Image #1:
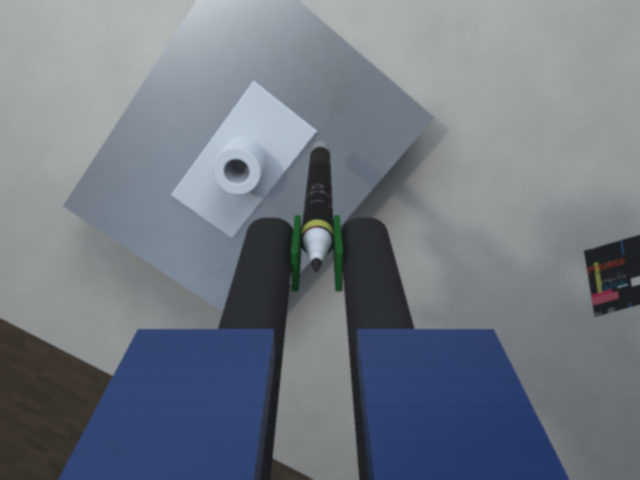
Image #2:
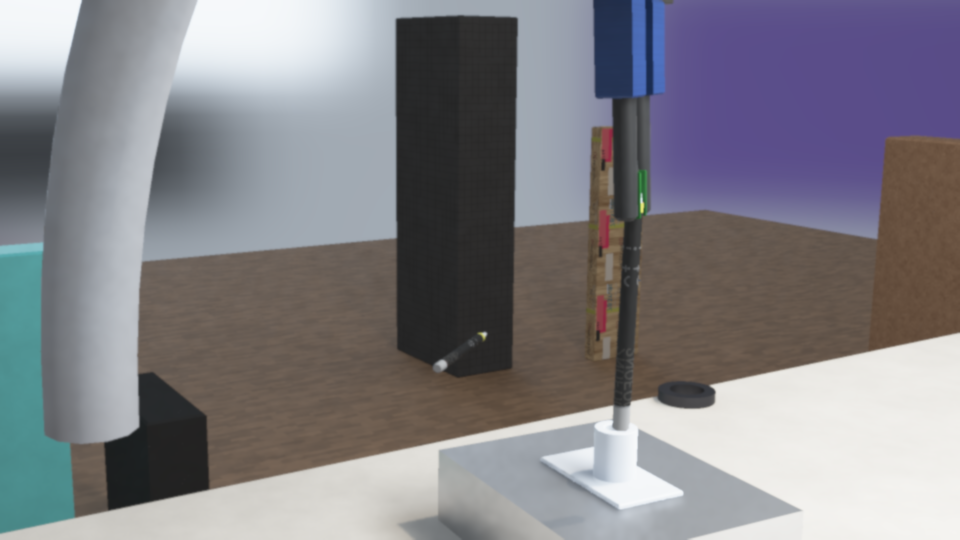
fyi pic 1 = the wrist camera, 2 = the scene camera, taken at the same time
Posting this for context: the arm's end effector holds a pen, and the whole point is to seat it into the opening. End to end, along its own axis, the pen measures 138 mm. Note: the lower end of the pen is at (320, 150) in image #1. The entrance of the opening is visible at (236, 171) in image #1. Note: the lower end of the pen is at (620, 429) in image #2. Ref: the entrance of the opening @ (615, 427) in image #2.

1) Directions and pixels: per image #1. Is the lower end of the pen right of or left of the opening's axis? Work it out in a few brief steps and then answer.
Leading end at (320, 150), opening at (236, 171)
Gap along the axis ≈ 14.2 mm
Pushed straight in, it lands at (320, 143)
Its miss has a component of 84.7 px right
Scale that way ≈ 2.01 px/mm
Offset = 84.7 / 2.01 = 42.1 mm
=> right
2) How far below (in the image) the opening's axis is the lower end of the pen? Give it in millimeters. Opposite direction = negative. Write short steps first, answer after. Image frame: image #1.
Leading end at (320, 150), opening at (236, 171)
Gap along the axis ≈ 14.2 mm
Pushed straight in, it lands at (320, 143)
Its miss has a component of 28.1 px up in the image
Scale that way ≈ 1.98 px/mm
Offset = 28.1 / 1.98 = 14.2 mm
=> -14.2
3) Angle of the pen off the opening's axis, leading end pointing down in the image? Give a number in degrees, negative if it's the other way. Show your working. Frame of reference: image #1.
Leading end at (320, 150)
50 mm back along its center line: (319, 176)
If it were straight, that would be at (320, 179)
The difference has a component of 2.8 px up in the image
At about 2.53 px/mm, that's 2.8 / 2.53 = 1.1 mm
Its back end leans asin(1.1 / 50) = 1° that way, so its leading end points down in the image
=> 1
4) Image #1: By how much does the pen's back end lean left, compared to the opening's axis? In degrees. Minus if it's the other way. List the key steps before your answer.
Leading end at (320, 150)
50 mm back along its center line: (319, 176)
If it were straight, that would be at (320, 179)
The difference has a component of 1.0 px left
At about 2.61 px/mm, that's 1.0 / 2.61 = 0.4 mm
Its back end leans asin(0.4 / 50) = 0° that way
=> 0
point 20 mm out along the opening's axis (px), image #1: (230, 183)
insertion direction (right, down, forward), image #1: [0.00, -0.38, 0.93]
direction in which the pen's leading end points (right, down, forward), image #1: [0.01, -0.36, 0.93]
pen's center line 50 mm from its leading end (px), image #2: (626, 336)
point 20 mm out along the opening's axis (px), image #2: (617, 393)
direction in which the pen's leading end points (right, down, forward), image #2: [-0.03, 0.98, 0.19]
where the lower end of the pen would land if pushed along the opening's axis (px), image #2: (619, 455)
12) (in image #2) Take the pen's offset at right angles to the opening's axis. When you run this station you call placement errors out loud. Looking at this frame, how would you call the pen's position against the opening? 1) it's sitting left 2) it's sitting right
2
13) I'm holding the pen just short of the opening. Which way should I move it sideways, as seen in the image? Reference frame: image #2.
Left.
